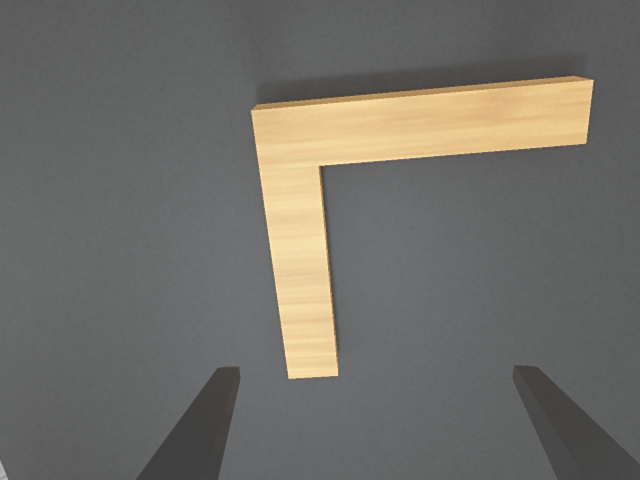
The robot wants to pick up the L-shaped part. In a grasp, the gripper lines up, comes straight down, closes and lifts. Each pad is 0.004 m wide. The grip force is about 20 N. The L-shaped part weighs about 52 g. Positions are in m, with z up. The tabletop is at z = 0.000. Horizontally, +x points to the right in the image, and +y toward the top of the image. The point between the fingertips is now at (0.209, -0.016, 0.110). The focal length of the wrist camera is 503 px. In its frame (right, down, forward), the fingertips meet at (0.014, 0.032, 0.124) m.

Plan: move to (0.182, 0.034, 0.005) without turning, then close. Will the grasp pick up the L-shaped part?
No.
